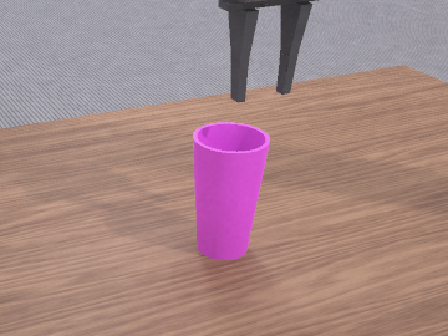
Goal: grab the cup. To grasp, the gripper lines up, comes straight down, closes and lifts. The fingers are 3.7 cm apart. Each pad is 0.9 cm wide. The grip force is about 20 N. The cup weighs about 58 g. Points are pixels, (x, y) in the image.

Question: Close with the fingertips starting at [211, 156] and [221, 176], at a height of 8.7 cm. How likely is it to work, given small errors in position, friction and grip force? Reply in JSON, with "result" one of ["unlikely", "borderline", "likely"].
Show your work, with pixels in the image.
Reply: Way in: clear.
The fingers overlap it by 1.8 cm from their tips.
Width at the pads: 1.1 cm
Once gripped, the pads press on it about 10° from head-on.
Weight: about 58 g
Center of mass: [226, 195], 2.9 cm horizontally from the middle of where it's gripped
The pads can hold that.
Answer: {"result": "likely"}
